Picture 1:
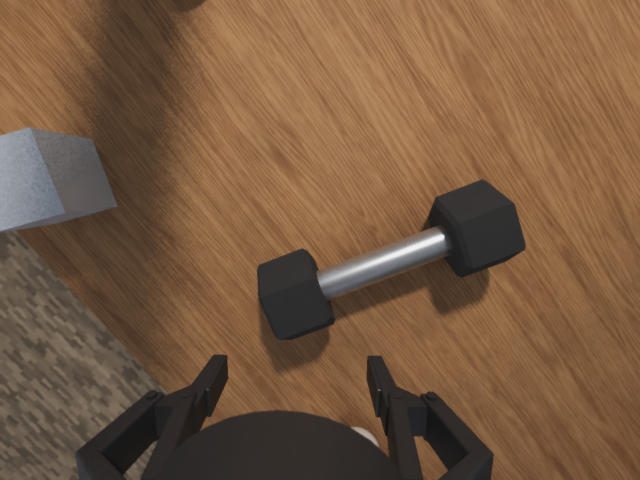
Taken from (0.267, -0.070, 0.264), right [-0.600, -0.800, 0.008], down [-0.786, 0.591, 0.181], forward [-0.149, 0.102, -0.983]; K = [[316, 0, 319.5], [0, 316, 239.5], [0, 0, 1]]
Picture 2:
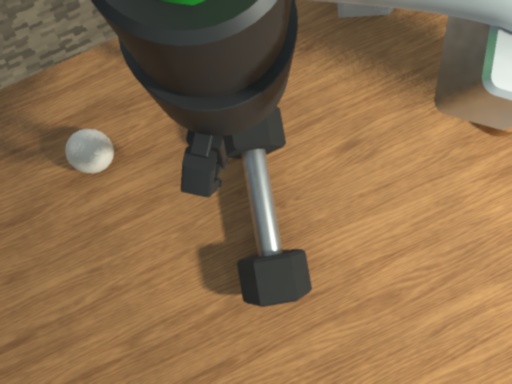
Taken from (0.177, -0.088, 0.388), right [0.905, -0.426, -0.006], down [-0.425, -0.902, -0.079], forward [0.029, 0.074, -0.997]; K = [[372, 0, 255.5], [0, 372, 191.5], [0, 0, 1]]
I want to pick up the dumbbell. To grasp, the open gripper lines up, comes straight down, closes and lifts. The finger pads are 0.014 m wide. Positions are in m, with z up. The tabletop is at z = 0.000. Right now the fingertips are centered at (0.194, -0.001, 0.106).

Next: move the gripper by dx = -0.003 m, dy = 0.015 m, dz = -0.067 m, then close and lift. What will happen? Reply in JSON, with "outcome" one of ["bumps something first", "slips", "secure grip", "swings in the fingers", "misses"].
{"outcome": "slips"}
